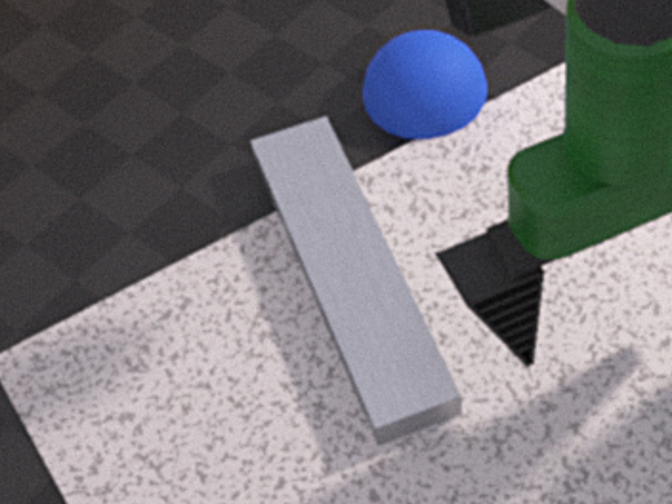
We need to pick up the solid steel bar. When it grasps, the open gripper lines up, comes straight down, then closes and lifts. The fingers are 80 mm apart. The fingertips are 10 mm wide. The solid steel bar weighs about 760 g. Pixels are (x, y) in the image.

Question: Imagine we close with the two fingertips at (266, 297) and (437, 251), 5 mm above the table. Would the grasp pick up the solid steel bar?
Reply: Yes
